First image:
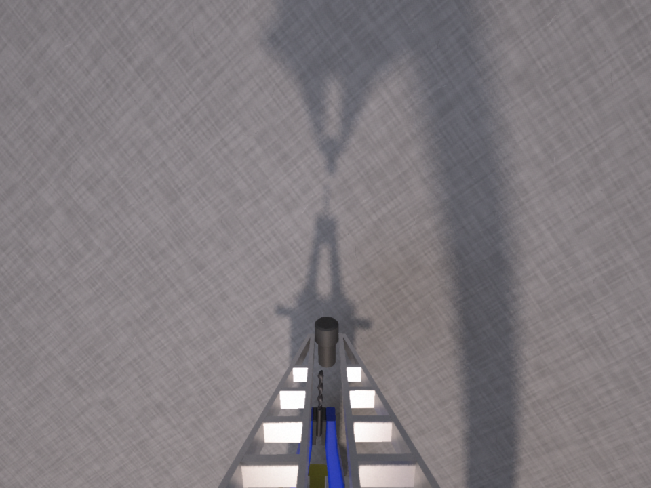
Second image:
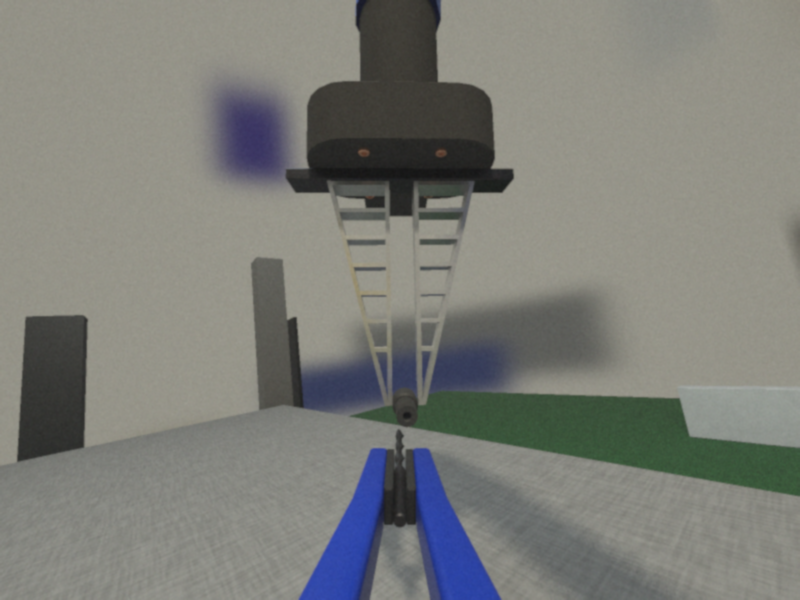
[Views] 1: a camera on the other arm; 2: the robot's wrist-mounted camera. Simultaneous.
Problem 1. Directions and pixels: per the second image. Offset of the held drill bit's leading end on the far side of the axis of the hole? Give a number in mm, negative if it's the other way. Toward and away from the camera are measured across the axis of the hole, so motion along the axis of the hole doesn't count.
2

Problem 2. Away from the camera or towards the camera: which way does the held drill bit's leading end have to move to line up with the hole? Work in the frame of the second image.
towards

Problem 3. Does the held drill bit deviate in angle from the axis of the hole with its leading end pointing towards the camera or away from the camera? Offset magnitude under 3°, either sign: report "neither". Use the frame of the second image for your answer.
neither

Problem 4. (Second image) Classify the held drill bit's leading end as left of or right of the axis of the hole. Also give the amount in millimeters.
left, 4 mm

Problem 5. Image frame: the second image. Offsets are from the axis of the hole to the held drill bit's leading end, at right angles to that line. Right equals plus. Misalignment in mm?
-4 mm

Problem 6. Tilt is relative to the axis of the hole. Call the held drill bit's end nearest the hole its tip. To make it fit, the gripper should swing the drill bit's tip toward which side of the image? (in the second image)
Left
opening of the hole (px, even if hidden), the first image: [326, 361]
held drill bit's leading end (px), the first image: [320, 371]
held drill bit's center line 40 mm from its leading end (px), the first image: [319, 424]
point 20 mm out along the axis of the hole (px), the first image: [327, 390]
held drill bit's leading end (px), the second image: [400, 432]
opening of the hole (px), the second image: [407, 416]
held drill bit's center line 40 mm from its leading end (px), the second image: [400, 498]
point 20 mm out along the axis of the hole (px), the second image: [410, 436]
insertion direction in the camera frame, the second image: [-0.04, 0.02, 1.00]
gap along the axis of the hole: 10 mm
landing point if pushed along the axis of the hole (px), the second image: [399, 423]
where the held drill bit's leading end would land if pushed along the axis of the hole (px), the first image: [320, 357]

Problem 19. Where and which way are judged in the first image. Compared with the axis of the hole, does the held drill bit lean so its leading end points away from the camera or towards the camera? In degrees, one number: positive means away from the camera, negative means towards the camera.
-1

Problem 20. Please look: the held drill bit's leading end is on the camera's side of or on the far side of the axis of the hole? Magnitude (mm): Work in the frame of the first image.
far side, 3 mm

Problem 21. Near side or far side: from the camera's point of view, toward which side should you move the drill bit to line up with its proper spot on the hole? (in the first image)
Near side

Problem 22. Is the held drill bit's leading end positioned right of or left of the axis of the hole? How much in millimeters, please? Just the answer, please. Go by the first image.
left, 3 mm

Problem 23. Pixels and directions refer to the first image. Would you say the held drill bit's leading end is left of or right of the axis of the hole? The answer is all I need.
left
